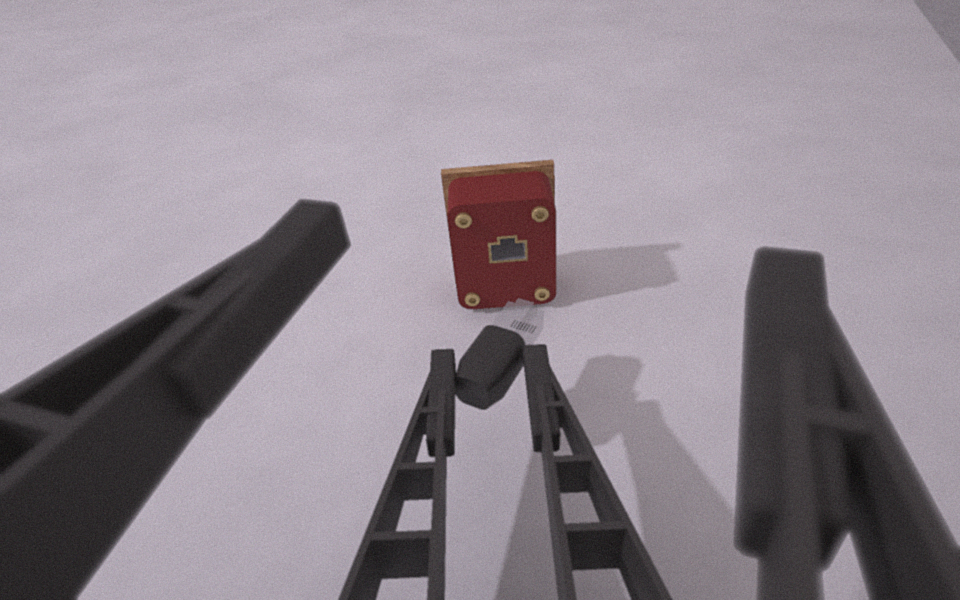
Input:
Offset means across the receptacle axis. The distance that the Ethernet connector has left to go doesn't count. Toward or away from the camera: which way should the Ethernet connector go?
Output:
Away from the camera
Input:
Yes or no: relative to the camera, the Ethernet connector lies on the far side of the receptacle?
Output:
No
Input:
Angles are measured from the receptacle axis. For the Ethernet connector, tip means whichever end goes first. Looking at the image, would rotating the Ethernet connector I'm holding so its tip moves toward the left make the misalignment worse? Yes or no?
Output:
No
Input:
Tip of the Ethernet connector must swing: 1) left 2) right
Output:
1
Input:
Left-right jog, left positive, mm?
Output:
3.5 mm
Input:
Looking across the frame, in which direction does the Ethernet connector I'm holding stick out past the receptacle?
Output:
To the right.
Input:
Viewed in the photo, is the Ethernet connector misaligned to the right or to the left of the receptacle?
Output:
Right
